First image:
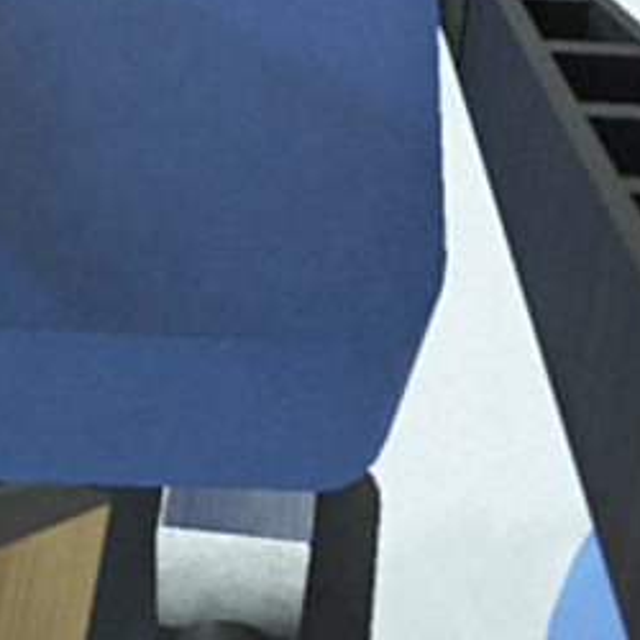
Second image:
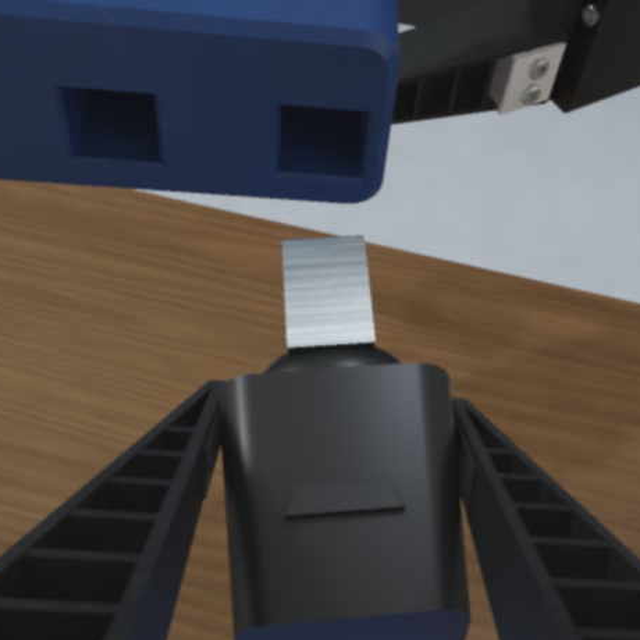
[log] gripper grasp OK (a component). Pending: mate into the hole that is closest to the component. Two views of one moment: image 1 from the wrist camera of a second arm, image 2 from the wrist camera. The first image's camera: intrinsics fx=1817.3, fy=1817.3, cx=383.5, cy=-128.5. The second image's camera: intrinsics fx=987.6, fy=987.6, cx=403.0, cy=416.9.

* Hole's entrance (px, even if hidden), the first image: (194, 350)
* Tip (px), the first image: (243, 466)
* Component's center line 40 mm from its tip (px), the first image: (232, 627)
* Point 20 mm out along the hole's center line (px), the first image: (182, 439)
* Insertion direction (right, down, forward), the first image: [0.14, -0.62, -0.77]
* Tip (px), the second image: (324, 261)
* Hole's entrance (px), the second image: (322, 145)
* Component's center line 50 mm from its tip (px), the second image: (344, 518)
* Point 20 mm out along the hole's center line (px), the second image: (320, 224)
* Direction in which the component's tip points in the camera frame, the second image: [-0.10, -0.87, 0.48]
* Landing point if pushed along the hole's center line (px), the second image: (326, 170)
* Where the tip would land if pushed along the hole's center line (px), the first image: (264, 366)
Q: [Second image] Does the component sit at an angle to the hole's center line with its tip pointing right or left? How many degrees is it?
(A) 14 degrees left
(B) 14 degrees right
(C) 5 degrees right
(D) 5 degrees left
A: D
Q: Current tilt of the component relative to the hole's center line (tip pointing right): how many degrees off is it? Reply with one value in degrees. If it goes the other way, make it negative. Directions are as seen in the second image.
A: -5
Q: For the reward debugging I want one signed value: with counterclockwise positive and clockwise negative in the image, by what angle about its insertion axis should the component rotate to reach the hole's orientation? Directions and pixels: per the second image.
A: -6°
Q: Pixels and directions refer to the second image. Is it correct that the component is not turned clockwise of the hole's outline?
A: Yes
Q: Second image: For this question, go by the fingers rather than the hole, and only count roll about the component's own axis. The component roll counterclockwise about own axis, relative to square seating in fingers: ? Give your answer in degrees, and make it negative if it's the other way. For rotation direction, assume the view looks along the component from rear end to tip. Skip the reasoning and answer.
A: 5
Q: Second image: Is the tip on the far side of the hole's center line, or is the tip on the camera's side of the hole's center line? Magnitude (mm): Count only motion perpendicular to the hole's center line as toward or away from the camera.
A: Far side, 6.0 mm
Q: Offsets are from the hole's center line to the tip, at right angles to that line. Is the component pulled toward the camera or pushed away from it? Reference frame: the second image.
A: pushed
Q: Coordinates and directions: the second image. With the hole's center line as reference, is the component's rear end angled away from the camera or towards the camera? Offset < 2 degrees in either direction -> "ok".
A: Away
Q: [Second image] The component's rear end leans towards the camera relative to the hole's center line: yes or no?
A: No
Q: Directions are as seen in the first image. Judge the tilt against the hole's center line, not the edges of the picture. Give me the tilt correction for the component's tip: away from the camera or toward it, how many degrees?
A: Toward the camera, 4°
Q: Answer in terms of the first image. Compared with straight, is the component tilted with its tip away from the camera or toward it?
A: It's tilted with its tip away from the camera.
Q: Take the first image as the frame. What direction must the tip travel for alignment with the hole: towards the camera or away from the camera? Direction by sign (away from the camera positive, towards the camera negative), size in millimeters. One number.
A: 0.5
